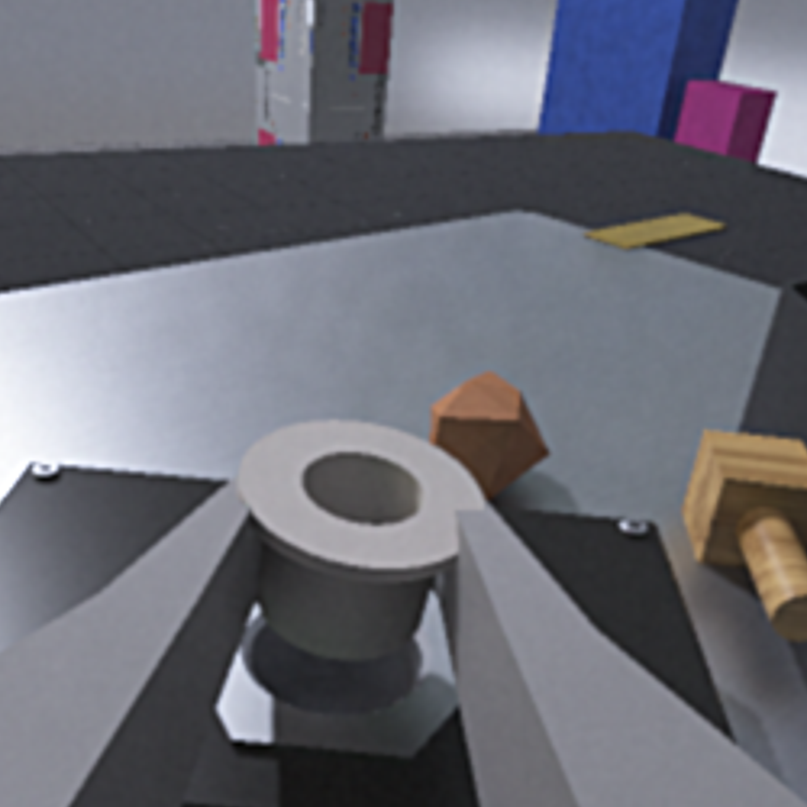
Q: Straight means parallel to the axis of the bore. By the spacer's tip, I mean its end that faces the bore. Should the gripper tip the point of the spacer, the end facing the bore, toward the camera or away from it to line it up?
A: Toward the camera
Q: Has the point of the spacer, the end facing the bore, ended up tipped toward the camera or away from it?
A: Away from it
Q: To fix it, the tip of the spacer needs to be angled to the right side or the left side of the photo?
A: It needs to be angled to the right side.
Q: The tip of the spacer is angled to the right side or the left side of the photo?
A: It is angled to the left side.
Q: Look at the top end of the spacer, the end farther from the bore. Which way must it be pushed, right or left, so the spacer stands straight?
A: Left
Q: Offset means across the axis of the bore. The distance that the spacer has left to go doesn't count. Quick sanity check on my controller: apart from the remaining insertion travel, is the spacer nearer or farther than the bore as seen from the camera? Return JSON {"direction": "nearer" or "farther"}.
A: {"direction": "nearer"}
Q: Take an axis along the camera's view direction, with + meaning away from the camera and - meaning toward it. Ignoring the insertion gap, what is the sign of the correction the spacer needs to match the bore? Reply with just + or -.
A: +
